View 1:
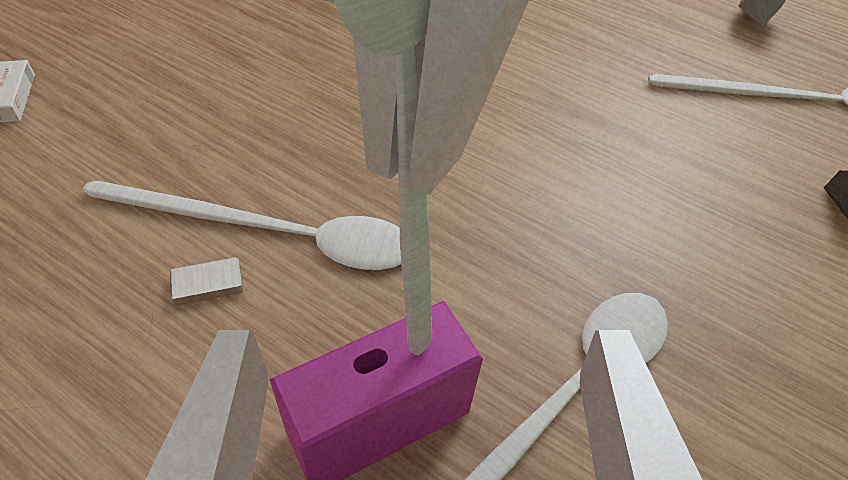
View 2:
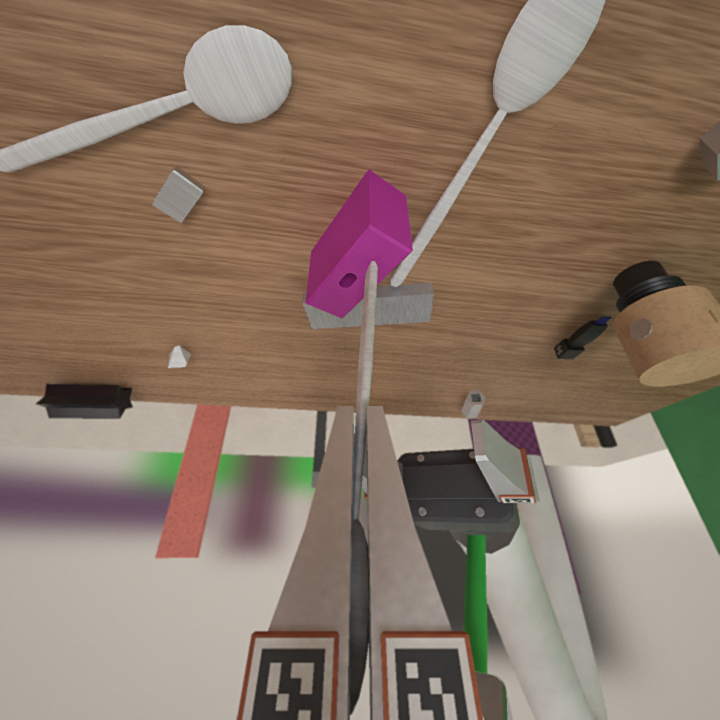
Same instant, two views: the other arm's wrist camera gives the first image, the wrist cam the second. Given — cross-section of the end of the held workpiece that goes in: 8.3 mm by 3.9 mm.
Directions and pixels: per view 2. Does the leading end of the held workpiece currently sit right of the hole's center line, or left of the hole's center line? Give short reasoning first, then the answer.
Leading end at (372, 264), hole at (347, 280)
Gap along the axis ≈ 0.3 mm
Pushed straight in, it lands at (372, 264)
Its miss has a component of 24.2 px right
Scale that way ≈ 2.12 px/mm
Offset = 24.2 / 2.12 = 11.4 mm
=> right
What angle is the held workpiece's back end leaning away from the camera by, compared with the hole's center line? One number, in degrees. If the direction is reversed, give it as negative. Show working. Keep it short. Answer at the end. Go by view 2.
Leading end at (372, 264)
50 mm back along its center line: (365, 360)
If it were straight, that would be at (374, 358)
The difference has a component of 1.7 px farther from the camera
At about 1.34 px/mm, that's 1.7 / 1.34 = 1.3 mm
Its back end leans asin(1.3 / 50) = 1° that way, so its leading end points closer to the camera
=> 1
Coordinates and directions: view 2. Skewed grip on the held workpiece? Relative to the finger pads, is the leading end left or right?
right
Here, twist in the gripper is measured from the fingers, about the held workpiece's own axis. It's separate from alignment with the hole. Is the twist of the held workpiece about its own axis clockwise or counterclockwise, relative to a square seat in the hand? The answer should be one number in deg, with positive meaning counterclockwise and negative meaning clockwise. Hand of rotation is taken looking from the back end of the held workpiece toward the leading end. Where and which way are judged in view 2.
-20
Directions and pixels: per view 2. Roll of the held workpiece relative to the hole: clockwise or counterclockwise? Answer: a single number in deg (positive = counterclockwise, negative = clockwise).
14
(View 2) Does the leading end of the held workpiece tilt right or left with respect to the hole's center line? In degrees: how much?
right, 4°
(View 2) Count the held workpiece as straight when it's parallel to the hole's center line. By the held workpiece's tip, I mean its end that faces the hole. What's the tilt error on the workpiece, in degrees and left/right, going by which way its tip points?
4° right
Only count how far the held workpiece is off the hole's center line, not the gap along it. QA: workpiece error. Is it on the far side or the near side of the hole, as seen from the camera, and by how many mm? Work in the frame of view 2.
Near side, 10.4 mm
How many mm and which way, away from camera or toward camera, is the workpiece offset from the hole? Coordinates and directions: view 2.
10.4 mm toward the camera.
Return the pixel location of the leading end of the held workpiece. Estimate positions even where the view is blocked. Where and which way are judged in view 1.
(420, 349)
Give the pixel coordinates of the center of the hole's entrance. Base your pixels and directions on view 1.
(370, 361)
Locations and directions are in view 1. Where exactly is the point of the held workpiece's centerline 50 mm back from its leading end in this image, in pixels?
(415, 245)
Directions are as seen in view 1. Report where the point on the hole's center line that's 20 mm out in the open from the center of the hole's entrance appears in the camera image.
(369, 326)
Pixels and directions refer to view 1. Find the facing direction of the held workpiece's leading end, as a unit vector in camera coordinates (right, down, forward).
[0.02, 0.63, 0.78]
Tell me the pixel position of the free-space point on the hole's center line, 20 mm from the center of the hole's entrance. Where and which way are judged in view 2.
(347, 313)
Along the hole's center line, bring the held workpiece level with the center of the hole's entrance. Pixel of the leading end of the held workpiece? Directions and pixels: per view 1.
(420, 349)
